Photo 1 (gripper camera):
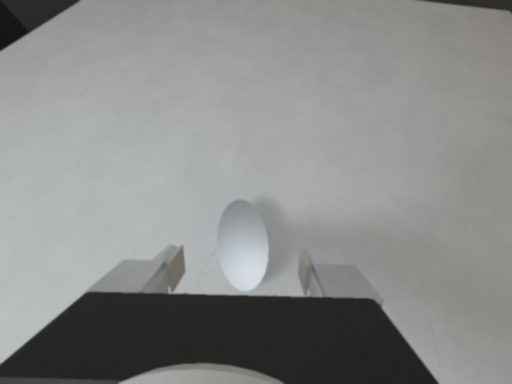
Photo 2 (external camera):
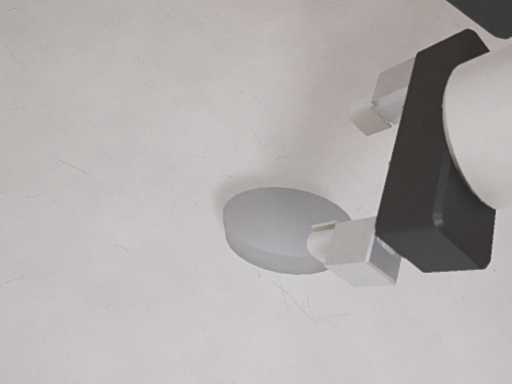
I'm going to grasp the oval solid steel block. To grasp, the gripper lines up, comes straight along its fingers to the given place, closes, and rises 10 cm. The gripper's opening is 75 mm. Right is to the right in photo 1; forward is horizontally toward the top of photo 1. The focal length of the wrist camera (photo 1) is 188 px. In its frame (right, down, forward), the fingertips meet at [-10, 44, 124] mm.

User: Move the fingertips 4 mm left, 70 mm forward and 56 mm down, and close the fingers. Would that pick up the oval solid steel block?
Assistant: No

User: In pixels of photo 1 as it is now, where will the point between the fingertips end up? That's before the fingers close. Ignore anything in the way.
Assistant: [244, 198]

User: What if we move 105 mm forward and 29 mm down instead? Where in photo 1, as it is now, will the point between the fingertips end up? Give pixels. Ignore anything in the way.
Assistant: [246, 156]

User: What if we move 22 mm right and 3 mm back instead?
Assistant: [274, 263]

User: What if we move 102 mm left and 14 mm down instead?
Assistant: [102, 262]

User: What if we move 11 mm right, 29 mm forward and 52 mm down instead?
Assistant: [257, 235]
